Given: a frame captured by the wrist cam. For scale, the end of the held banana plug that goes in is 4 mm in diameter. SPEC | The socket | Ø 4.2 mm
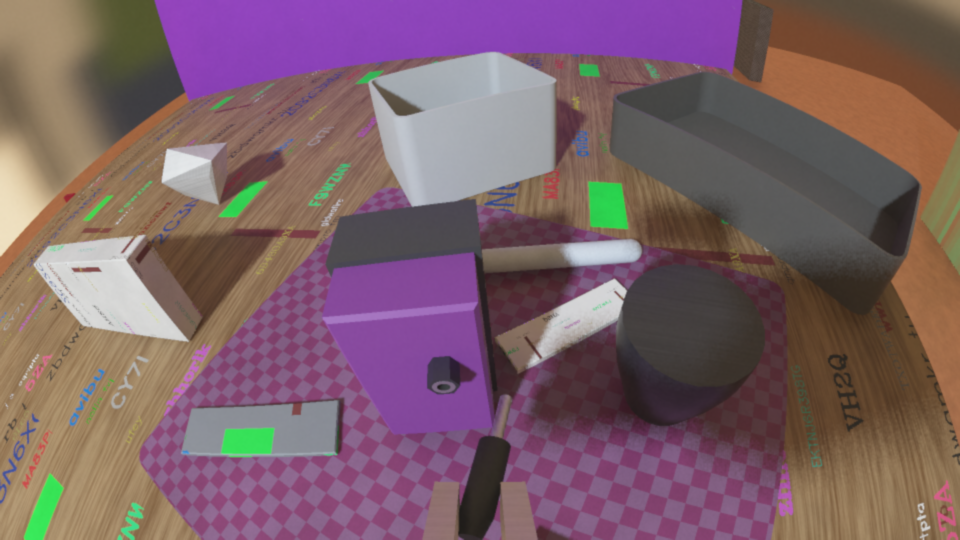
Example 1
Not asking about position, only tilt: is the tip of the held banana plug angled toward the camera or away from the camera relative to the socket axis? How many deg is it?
Away, 8°
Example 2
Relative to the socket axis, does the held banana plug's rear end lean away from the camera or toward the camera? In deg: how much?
Toward, 8°
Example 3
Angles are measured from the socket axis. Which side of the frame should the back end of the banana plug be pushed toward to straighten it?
Right
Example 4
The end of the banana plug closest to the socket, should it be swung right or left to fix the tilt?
It should be swung left.
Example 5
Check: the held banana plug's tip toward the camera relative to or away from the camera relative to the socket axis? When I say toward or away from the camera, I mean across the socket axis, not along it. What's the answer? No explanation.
Away
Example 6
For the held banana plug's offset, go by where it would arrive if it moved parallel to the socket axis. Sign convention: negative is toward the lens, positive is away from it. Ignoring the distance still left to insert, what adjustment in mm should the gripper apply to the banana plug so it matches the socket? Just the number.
-8.1
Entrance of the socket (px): (443, 387)
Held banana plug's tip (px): (506, 397)
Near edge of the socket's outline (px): (443, 383)
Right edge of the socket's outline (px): (450, 386)
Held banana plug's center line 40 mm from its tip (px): (477, 511)
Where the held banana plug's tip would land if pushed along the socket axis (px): (506, 395)
